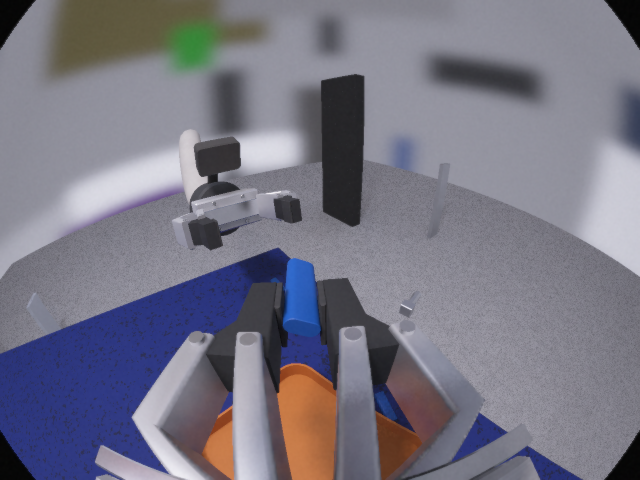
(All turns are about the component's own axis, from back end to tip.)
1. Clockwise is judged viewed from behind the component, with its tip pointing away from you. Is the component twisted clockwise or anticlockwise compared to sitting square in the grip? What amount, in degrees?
Clockwise, 24°
